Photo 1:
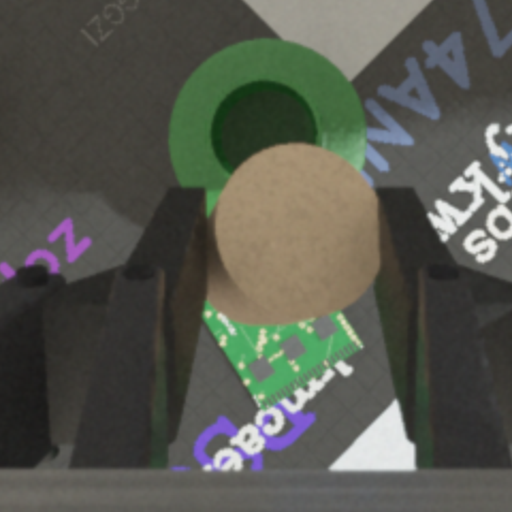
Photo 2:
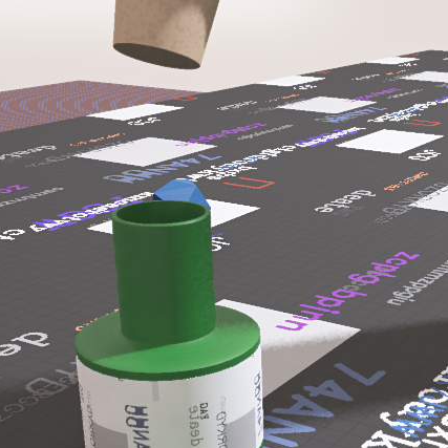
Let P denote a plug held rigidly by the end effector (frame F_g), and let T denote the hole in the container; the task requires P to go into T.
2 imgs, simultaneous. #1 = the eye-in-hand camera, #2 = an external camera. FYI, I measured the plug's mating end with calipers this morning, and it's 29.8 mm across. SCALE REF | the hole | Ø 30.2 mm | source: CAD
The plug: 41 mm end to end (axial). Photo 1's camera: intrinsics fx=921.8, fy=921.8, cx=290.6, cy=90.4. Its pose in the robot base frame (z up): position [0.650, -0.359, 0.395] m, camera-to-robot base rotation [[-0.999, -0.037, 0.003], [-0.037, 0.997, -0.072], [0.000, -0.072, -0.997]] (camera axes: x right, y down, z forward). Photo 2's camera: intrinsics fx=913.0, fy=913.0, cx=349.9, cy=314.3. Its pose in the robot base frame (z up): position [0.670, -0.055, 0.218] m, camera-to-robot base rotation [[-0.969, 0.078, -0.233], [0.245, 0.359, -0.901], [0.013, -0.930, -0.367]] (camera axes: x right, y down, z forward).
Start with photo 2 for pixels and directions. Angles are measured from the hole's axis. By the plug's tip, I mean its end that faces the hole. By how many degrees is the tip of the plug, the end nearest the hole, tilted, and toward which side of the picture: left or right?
13.3° to the left
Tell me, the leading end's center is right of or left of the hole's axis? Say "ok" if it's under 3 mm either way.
ok
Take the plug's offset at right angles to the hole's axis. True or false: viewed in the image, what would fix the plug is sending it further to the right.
False
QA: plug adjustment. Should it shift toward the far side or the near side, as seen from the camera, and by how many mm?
Far side, 30.6 mm
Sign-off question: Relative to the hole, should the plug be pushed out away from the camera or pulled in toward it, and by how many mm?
Out away from the camera, 30.6 mm
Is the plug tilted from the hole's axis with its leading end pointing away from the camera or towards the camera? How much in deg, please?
17.4° towards
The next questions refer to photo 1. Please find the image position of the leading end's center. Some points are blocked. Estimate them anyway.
[253, 266]
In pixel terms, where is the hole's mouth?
[263, 133]
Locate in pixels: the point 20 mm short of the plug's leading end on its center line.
[274, 249]
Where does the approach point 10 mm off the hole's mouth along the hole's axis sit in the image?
[262, 132]
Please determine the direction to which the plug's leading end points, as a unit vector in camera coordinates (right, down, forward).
[-0.25, 0.34, 0.91]
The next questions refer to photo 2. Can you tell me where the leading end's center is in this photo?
[157, 56]
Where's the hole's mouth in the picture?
[161, 212]
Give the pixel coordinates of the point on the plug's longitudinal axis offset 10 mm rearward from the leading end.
[162, 22]
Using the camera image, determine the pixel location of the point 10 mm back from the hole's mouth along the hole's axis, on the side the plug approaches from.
[159, 183]
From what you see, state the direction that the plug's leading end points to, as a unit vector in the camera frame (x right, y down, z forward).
[-0.18, 0.98, 0.03]
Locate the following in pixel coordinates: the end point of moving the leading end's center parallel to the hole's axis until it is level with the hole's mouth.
[168, 237]
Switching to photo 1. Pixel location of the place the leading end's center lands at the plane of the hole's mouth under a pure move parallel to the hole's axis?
[261, 243]
